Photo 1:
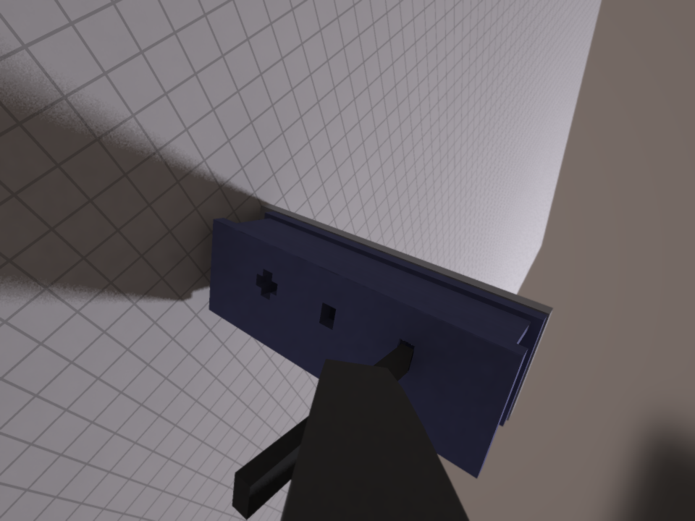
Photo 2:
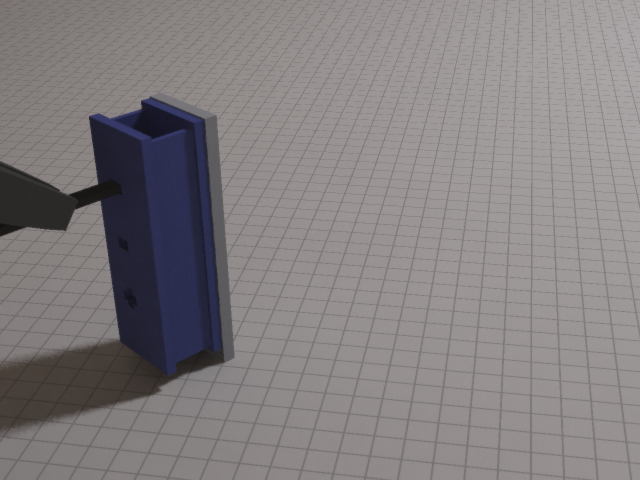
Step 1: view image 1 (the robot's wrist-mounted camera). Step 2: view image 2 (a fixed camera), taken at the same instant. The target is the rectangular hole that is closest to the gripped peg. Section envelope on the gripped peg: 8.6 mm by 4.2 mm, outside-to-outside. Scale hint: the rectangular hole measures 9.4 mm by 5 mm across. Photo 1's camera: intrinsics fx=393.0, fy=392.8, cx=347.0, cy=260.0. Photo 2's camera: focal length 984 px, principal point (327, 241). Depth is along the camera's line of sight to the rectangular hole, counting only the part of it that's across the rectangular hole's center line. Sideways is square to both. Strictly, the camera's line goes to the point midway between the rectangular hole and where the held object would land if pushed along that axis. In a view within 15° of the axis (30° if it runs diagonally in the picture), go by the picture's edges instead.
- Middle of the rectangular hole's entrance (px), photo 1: (403, 355)
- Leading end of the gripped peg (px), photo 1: (404, 358)
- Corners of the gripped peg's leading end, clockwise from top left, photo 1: (401, 343), (413, 349), (407, 372), (396, 366)
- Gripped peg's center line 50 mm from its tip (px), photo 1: (297, 448)
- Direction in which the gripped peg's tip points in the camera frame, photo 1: [0.58, -0.19, 0.79]
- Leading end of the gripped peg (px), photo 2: (115, 186)
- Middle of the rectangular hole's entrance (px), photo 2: (115, 186)
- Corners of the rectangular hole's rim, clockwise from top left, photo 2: (109, 179), (120, 185), (121, 194), (110, 188)
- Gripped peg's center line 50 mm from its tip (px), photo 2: (21, 219)
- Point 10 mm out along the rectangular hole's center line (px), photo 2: (97, 193)
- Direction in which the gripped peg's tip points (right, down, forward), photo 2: [0.72, -0.34, 0.60]
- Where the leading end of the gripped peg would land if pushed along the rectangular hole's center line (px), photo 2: (116, 186)
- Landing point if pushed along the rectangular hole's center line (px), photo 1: (404, 357)

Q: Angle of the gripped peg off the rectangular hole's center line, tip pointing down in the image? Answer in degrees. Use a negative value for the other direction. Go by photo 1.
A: 0

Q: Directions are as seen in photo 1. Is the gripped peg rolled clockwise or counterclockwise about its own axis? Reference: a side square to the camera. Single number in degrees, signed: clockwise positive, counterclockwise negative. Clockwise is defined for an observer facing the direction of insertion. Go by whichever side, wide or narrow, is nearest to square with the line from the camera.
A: -29

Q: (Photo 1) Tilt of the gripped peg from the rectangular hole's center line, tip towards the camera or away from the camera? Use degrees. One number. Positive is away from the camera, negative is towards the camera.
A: 0
